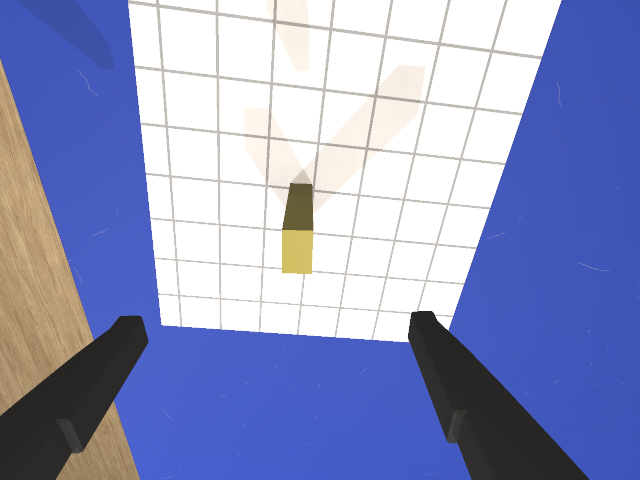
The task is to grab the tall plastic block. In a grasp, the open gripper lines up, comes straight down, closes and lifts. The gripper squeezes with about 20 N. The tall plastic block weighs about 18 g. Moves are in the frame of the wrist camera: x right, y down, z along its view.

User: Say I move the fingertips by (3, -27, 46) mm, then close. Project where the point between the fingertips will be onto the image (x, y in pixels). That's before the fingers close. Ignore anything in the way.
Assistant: (298, 238)

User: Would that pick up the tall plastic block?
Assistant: Yes
